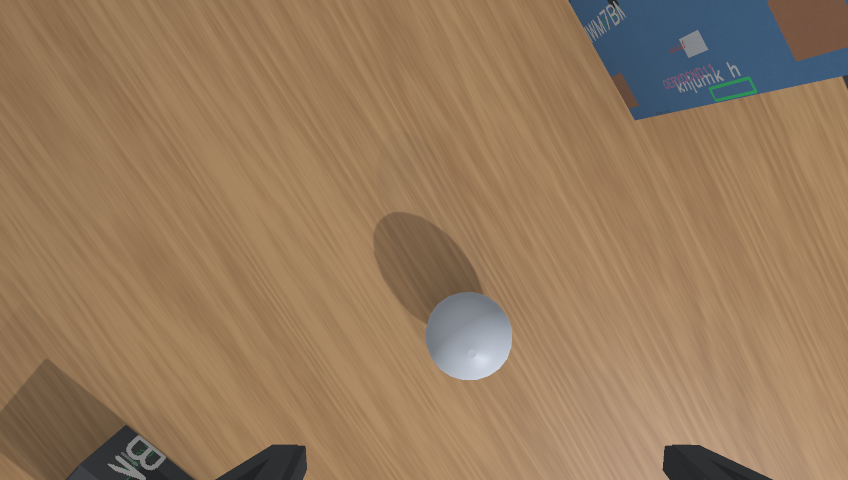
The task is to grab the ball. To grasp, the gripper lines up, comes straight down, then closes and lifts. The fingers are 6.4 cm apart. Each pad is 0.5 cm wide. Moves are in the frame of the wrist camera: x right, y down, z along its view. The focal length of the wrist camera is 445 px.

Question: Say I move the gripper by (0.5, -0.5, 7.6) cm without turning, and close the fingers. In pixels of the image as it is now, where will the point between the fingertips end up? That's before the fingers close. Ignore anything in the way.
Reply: (468, 338)

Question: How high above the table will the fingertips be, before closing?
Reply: 1.7 cm

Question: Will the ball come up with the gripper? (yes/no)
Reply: yes

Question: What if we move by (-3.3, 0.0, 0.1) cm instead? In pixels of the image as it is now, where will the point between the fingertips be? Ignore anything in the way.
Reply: (302, 454)

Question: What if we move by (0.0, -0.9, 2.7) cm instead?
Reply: (468, 363)

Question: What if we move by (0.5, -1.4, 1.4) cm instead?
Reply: (496, 360)

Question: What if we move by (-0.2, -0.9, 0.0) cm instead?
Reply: (470, 408)

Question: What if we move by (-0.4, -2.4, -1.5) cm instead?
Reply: (466, 345)

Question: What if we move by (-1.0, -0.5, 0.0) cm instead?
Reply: (429, 429)

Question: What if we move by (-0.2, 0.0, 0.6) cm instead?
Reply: (466, 442)
